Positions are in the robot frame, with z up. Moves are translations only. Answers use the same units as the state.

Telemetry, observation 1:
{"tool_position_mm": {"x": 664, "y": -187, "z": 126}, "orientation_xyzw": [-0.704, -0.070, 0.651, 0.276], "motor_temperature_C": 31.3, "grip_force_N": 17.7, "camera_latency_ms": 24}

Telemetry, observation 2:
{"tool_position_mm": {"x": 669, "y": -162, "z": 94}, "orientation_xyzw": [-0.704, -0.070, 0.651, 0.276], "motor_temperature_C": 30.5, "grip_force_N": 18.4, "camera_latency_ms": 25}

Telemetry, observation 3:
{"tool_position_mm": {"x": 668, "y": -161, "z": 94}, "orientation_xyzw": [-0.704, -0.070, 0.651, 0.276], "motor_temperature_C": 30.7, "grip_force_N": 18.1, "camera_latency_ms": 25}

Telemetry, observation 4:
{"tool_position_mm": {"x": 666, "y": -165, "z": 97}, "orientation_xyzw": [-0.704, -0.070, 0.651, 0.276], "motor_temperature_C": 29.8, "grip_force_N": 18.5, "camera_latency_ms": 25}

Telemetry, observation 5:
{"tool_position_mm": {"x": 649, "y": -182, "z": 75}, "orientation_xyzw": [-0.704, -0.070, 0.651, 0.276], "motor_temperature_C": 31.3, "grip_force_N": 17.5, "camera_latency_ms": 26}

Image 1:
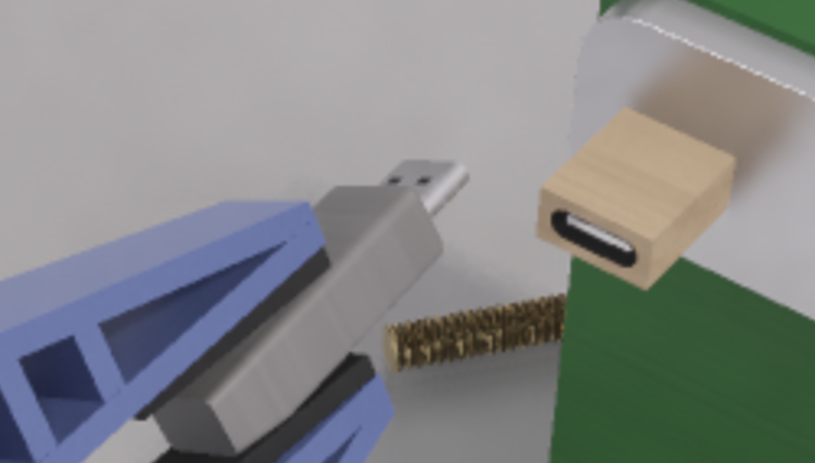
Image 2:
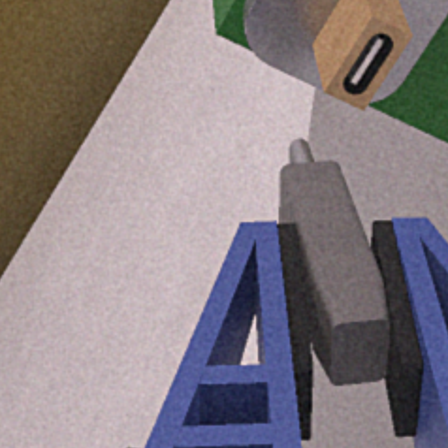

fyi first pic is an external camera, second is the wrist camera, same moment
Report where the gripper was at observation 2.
{"x": 669, "y": -162, "z": 94}
